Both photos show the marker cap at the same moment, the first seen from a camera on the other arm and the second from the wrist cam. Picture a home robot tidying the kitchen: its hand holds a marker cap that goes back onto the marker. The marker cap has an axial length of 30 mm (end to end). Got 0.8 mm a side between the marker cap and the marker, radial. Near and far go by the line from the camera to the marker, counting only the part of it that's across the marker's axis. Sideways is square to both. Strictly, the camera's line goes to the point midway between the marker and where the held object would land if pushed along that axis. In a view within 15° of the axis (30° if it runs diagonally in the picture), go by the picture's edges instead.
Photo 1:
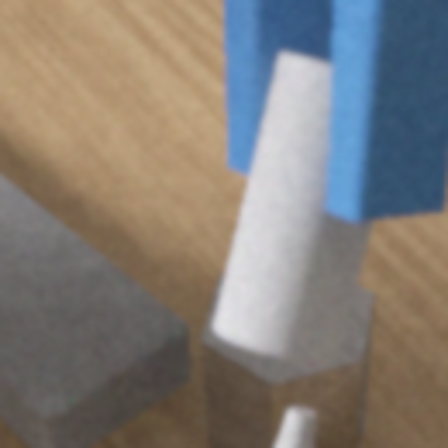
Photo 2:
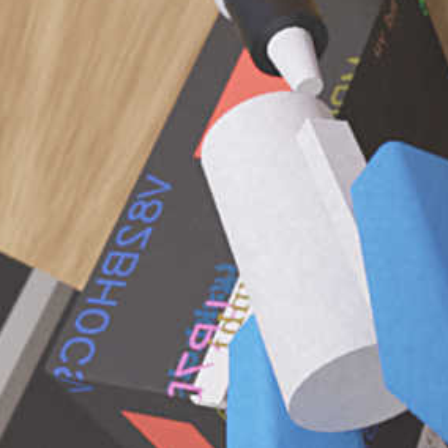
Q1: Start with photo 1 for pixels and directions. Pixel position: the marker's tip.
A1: [302, 411]
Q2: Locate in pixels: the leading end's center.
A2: [274, 344]
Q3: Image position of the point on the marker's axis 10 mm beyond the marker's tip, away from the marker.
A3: [320, 327]
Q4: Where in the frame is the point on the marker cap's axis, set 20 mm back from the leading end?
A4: [321, 164]
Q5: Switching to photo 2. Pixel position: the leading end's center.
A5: [267, 140]
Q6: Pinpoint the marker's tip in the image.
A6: [309, 88]
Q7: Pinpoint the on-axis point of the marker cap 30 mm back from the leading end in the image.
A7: [366, 387]
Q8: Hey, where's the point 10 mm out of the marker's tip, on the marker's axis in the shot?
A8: [337, 151]
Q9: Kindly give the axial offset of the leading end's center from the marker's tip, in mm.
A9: 8.0 mm
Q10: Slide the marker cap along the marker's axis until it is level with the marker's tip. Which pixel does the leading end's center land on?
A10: [247, 90]
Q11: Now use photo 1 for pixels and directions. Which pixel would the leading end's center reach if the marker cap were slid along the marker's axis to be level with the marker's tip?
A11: [260, 413]
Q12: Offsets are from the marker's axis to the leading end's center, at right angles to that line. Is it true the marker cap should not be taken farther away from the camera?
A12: No
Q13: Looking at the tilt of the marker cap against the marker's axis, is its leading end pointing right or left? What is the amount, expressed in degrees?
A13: Left, 3.0°
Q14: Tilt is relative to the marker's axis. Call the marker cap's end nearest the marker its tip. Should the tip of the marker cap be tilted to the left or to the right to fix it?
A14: The tip should be tilted to the right.
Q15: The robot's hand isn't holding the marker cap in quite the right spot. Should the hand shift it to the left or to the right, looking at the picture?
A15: It should shift it to the right.
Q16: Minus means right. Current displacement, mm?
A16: 4.6 mm
